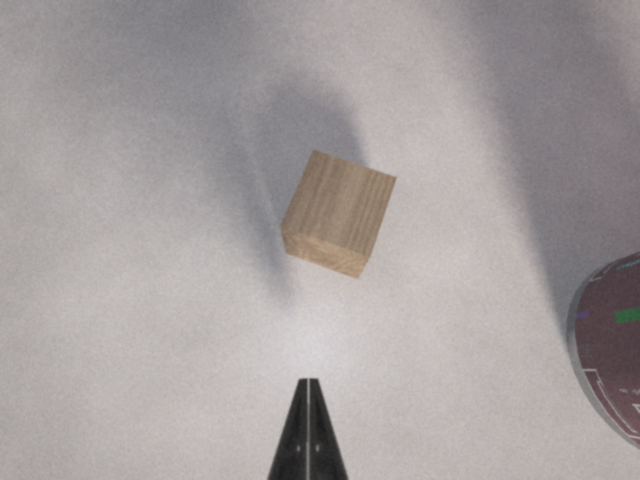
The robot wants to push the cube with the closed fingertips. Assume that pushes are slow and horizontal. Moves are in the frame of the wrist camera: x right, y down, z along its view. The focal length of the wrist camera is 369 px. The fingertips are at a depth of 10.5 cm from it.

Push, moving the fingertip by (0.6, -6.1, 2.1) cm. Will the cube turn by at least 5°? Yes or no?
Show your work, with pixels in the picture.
The push goes from (308, 396) to (326, 193).
In the picture, it goes mostly up.
The center of mass is at (336, 218). Projected to the push's height, it's at (339, 207).
The push's line passes left of the center of mass.
Pushing up, left of the center of mass, turns it clockwise.
Answer: Yes
